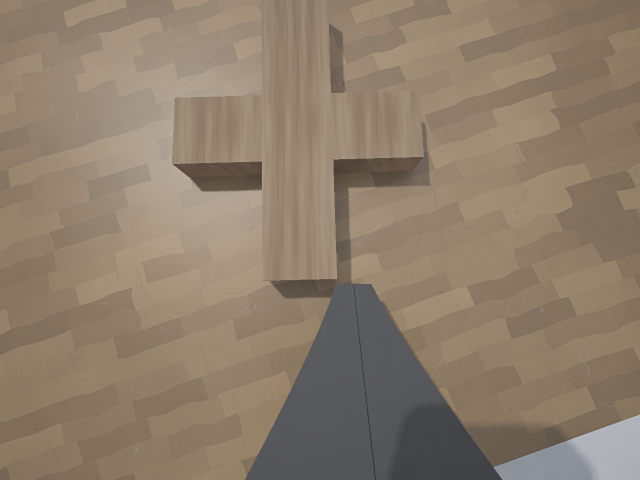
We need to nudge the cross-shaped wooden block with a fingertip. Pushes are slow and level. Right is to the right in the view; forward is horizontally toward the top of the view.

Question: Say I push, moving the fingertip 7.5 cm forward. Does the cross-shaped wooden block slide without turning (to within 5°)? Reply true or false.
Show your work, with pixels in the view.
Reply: The push goes from (352, 292) to (351, 119).
In the view, it goes mostly up.
The center of mass is at (298, 135). Projected to the push's height, it's at (297, 131).
The push's line passes right of the center of mass.
Pushing up, right of the center of mass, turns it counterclockwise.
Answer: false
